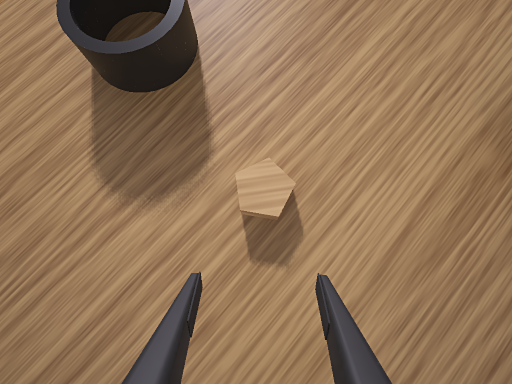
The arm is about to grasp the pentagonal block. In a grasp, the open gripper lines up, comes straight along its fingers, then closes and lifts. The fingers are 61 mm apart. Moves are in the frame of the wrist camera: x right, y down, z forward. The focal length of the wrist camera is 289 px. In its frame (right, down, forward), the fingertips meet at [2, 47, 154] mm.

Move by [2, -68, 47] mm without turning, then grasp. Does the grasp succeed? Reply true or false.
false

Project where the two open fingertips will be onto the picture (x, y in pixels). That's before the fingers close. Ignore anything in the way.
[217, 160] and [305, 161]

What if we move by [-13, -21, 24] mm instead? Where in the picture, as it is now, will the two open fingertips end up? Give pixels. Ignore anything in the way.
[187, 233] and [286, 234]

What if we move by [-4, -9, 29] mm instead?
[204, 250] and [300, 252]

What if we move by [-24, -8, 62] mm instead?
[185, 243] and [267, 245]

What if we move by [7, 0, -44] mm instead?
[198, 314] and [358, 317]

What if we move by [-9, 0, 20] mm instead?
[192, 269] and [293, 270]
